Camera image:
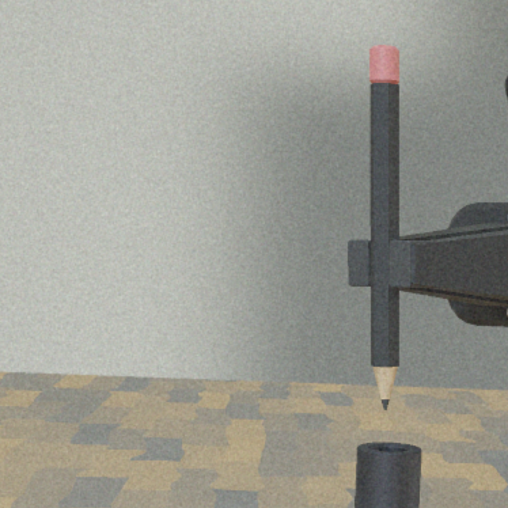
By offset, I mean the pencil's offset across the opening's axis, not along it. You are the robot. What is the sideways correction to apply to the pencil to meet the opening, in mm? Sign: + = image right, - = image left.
+1.9 mm

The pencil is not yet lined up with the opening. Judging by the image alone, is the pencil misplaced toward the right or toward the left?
Toward the left

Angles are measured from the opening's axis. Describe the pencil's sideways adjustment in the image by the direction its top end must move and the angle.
Right, 2.7°
